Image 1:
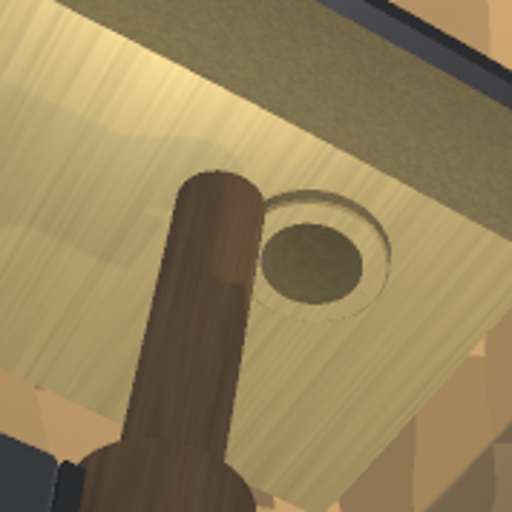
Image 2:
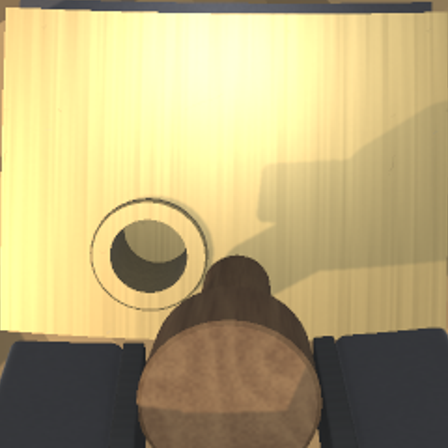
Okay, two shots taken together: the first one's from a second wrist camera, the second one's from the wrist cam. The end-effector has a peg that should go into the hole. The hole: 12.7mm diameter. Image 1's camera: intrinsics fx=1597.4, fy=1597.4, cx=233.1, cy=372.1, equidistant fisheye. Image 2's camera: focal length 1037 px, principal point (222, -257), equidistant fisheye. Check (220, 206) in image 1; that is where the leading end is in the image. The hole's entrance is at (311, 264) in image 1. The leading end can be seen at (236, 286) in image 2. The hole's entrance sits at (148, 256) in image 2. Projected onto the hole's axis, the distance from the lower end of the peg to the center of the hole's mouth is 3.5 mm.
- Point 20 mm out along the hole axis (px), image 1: (294, 374)
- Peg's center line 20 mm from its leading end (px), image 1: (197, 321)
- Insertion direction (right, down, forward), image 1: [0.13, -0.67, 0.73]
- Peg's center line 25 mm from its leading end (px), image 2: (234, 320)
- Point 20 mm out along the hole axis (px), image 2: (139, 281)
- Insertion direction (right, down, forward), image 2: [0.00, 0.30, 0.95]
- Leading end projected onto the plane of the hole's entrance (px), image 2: (236, 282)
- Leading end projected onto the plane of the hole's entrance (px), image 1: (224, 189)

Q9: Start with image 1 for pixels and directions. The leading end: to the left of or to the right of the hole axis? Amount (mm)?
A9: 12 mm left

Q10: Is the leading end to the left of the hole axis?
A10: Yes

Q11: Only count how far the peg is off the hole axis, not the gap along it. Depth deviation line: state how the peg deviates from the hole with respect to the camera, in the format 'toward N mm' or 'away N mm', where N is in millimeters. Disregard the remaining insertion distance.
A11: toward 9 mm

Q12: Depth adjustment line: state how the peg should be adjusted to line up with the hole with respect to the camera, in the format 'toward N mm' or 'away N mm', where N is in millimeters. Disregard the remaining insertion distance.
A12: away 9 mm

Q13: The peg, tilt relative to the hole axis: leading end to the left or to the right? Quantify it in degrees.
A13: 1° left

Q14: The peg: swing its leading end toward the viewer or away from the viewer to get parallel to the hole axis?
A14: Away

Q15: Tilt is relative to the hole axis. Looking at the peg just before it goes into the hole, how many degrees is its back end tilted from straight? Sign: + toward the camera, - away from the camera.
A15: -2°

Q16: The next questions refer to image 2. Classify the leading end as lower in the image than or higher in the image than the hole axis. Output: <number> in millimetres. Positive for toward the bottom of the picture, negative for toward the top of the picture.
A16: 4
